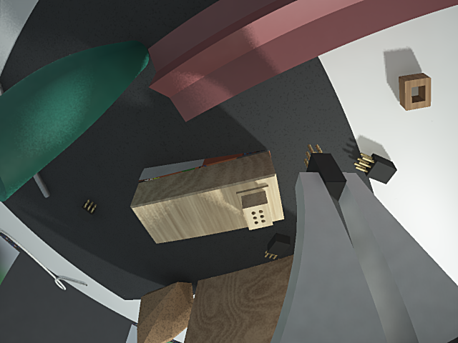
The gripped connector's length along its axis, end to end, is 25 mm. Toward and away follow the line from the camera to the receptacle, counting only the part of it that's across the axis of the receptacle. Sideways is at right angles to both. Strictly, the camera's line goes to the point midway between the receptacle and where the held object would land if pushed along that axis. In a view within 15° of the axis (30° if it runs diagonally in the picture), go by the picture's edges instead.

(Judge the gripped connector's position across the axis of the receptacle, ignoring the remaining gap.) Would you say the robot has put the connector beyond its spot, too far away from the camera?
No
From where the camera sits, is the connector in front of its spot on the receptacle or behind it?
in front
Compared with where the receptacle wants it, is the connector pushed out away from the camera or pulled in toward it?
Pulled in
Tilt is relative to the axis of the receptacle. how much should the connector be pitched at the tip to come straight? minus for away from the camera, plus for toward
-2°
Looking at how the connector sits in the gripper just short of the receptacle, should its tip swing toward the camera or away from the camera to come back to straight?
Its tip should swing 2° away from the camera.
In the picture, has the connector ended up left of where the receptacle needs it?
No
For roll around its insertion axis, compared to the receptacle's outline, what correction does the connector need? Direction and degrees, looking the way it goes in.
Counterclockwise 17°
